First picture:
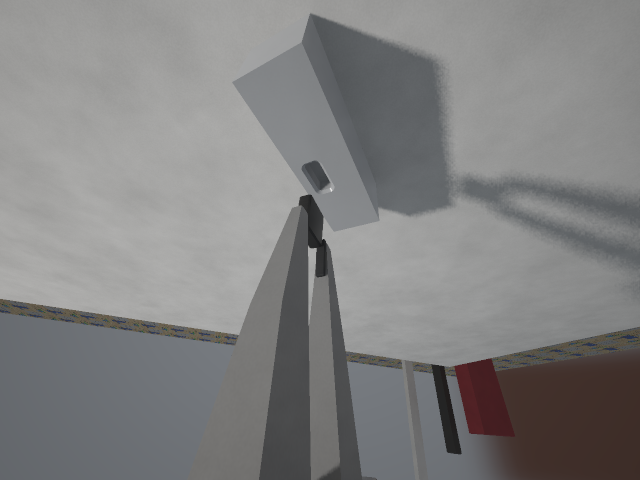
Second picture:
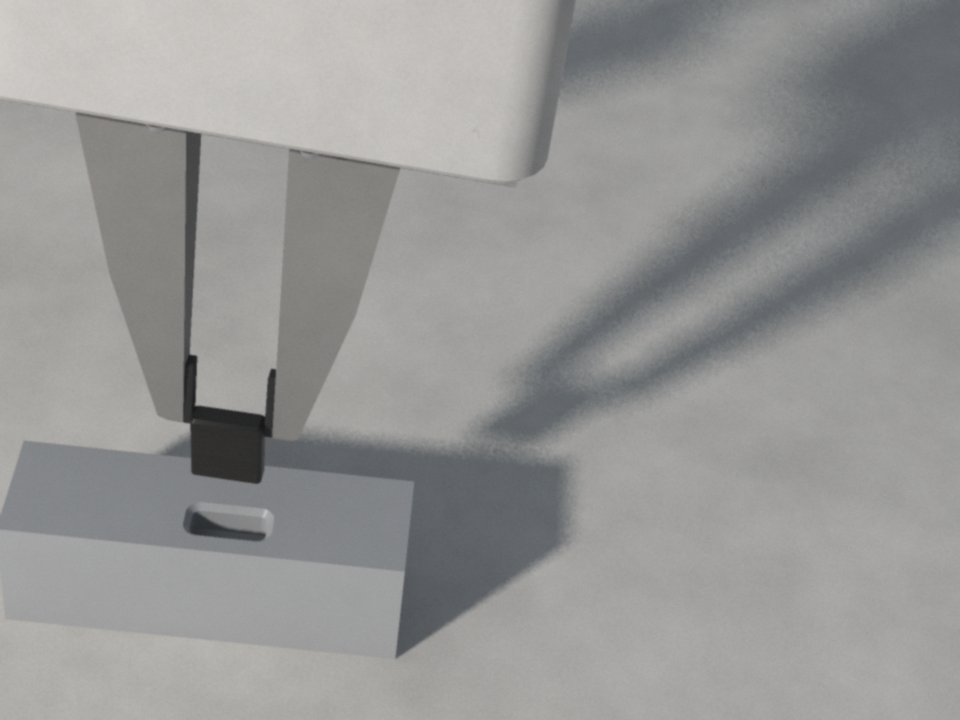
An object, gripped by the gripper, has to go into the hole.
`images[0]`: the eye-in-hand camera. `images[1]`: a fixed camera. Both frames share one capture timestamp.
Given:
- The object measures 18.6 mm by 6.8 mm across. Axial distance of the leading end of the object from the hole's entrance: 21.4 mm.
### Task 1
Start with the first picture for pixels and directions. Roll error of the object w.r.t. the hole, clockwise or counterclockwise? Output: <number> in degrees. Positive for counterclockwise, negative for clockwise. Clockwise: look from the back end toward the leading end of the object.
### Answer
-4.0

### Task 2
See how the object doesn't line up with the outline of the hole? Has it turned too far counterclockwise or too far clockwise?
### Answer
clockwise

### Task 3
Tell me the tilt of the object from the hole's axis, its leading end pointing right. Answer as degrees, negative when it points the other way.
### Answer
0.4

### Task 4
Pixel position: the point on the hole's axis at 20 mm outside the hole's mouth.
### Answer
[316, 203]

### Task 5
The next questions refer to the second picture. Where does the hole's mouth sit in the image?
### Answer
[228, 521]

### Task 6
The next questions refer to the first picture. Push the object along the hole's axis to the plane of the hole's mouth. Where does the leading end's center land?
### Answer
[315, 179]

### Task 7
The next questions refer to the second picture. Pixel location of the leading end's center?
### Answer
[228, 472]

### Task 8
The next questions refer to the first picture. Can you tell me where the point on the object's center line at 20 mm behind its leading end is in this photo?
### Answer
[308, 237]

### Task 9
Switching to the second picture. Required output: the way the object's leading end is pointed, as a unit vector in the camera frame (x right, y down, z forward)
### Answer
[-0.08, 0.73, 0.68]

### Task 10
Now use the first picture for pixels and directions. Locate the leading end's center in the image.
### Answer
[312, 206]

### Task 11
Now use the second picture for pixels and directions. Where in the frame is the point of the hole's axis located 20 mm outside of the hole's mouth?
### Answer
[229, 470]

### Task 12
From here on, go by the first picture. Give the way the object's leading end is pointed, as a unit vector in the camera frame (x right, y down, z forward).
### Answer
[0.07, -0.80, 0.60]

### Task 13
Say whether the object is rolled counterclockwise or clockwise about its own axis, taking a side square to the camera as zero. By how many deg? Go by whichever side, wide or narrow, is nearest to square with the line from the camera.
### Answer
Counterclockwise, 27.6°

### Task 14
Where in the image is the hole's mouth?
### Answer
[318, 178]

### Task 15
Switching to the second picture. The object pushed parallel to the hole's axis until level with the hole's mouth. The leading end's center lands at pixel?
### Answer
[227, 527]

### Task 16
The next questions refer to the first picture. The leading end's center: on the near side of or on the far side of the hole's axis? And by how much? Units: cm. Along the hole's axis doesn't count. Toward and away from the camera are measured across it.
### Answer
Far side, 0.09 cm

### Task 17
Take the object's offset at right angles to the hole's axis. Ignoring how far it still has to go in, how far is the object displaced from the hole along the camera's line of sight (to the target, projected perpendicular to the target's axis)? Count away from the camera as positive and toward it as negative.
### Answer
+0.9 mm

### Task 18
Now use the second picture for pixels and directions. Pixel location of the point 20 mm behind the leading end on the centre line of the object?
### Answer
[227, 418]
